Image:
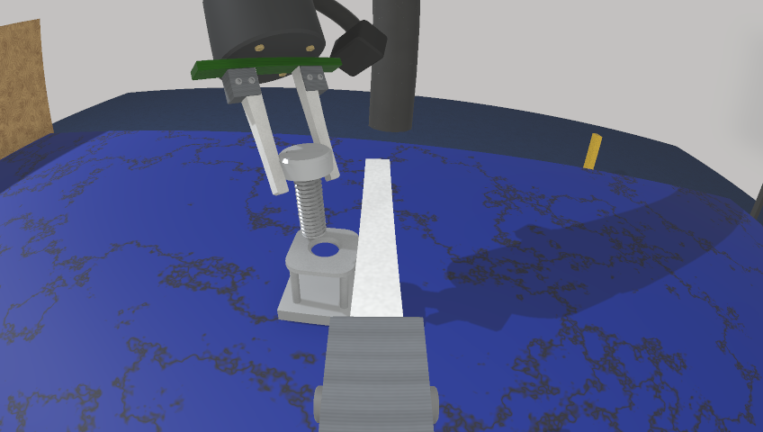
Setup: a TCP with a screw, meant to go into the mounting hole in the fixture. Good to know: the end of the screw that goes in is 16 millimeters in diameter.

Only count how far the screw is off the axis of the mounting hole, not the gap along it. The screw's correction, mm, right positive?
6.4 mm

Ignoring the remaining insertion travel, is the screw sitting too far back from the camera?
Yes.

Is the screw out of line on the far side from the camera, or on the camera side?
On the far side from the camera, 11.3 mm.

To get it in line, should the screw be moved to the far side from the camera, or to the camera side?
To the camera side, 11.3 mm.

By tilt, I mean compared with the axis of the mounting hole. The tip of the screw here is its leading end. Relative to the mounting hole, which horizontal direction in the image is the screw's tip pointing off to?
Right

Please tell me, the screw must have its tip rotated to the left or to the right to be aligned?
To the left.

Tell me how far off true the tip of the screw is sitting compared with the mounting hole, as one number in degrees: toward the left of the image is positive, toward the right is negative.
-5°
